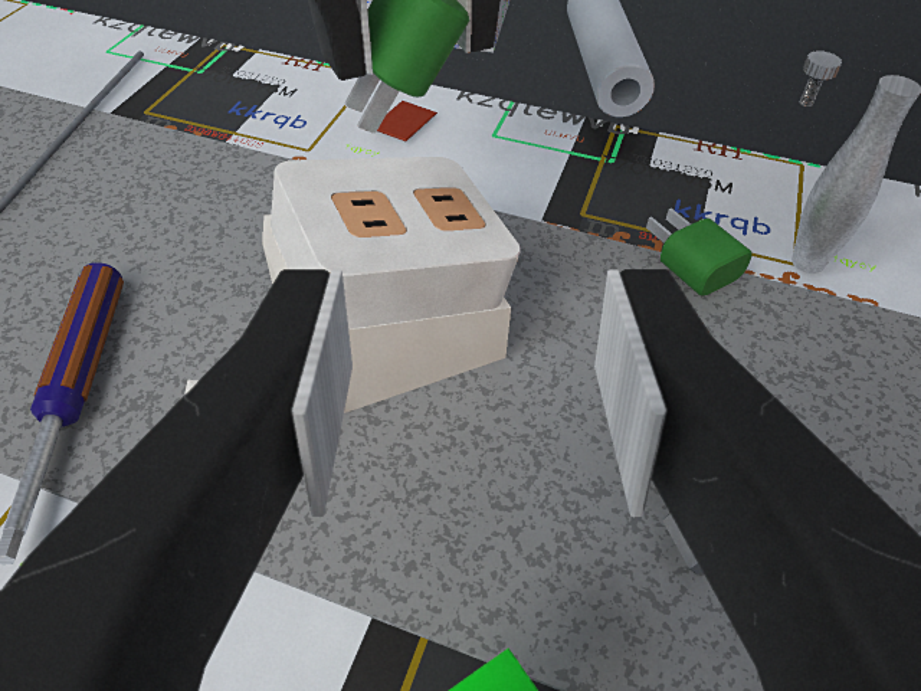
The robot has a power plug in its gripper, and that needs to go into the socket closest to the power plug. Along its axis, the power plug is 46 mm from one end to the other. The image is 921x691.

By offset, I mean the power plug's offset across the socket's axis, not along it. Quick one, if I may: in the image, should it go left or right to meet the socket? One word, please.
right
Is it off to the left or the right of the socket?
left
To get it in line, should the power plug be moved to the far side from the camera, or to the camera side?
To the far side from the camera, 3.6 mm.
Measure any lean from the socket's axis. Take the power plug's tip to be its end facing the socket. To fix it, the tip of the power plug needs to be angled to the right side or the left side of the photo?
It needs to be angled to the right side.
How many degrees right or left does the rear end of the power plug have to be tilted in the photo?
19° left.
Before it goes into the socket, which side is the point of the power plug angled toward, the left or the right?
It's angled toward the left.
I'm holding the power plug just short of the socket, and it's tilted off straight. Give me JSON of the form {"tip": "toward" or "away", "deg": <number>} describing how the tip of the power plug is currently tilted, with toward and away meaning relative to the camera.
{"tip": "toward", "deg": 8}
